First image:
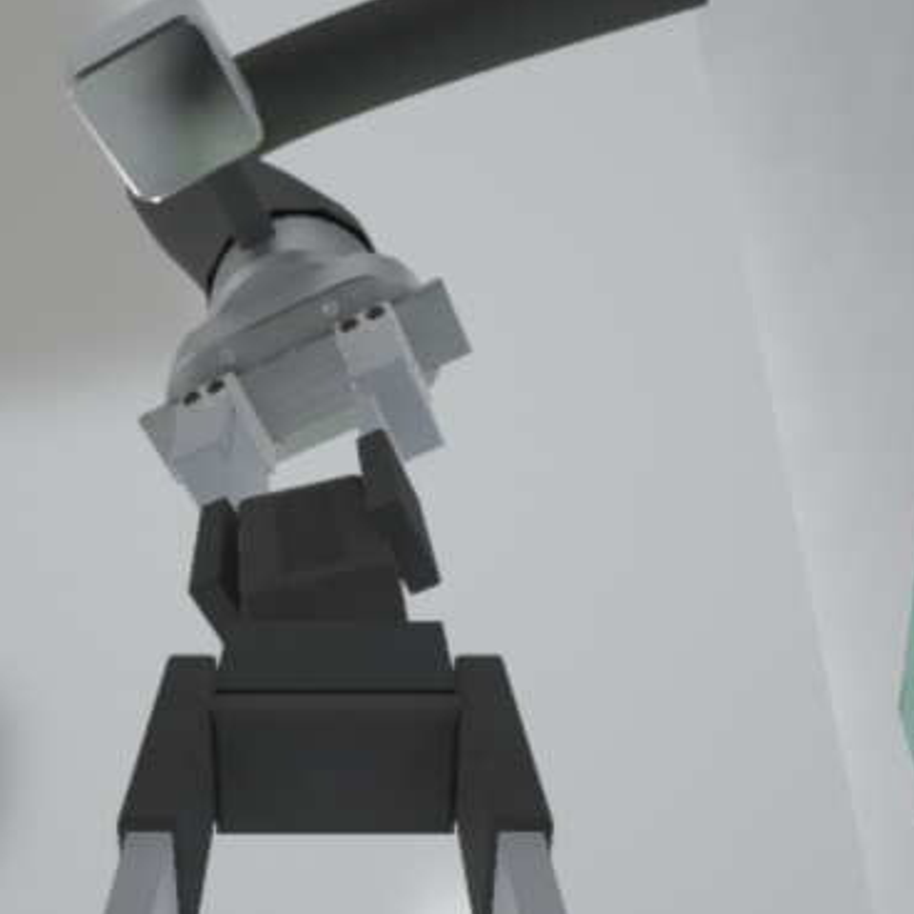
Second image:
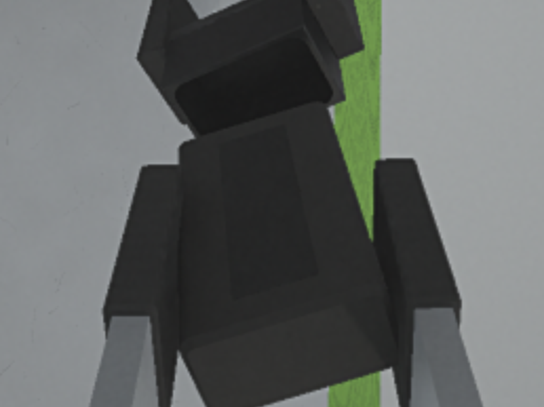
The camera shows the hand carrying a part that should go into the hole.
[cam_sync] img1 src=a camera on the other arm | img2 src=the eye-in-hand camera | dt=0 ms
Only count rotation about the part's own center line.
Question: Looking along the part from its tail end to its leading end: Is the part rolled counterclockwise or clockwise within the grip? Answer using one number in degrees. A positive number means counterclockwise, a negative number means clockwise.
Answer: 14

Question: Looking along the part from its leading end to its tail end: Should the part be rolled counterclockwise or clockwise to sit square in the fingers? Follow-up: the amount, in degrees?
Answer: counterclockwise, 14°

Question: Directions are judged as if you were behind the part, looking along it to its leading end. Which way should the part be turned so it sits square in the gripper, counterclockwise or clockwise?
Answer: clockwise

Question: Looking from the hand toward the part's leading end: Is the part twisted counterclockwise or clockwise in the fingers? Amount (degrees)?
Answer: counterclockwise, 14°
